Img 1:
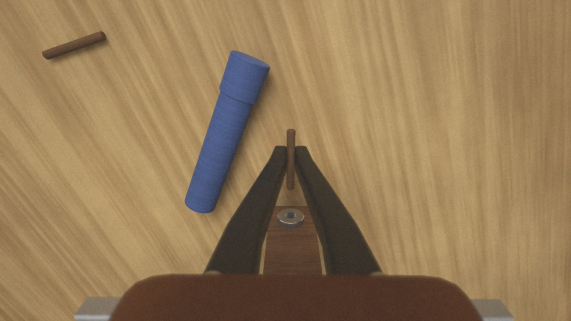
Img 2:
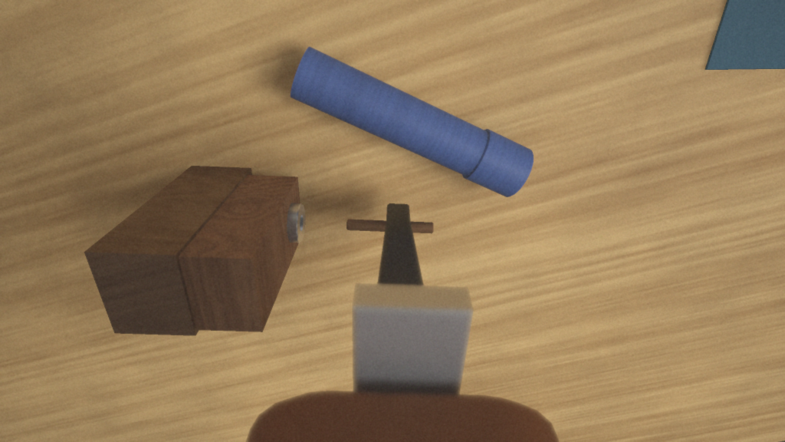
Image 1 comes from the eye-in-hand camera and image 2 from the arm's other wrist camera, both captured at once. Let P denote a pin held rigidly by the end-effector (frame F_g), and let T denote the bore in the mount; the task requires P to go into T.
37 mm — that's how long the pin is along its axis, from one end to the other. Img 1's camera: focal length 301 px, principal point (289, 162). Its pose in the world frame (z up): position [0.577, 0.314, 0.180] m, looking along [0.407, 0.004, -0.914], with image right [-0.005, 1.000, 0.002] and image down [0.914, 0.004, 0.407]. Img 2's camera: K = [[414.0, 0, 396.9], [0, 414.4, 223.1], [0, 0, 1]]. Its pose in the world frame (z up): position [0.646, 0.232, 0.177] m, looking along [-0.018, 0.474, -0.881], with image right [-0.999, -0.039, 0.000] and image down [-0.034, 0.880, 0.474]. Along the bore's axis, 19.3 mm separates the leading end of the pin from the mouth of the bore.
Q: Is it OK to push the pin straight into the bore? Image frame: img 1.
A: Not yet. Shift the pin 0.8 mm away from the camera. Then guide it straight in.
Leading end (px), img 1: (290, 188)
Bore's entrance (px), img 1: (290, 215)
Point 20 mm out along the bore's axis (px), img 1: (291, 187)
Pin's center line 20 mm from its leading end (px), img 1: (290, 157)
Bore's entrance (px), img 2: (301, 223)
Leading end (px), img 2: (346, 224)
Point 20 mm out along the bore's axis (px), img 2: (348, 224)
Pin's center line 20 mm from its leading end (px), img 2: (394, 226)
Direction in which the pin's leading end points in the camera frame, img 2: [-1.00, -0.04, -0.02]
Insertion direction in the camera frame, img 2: [-1.00, -0.04, -0.02]
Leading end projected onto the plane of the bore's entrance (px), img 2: (301, 223)
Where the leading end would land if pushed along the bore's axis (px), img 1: (290, 216)
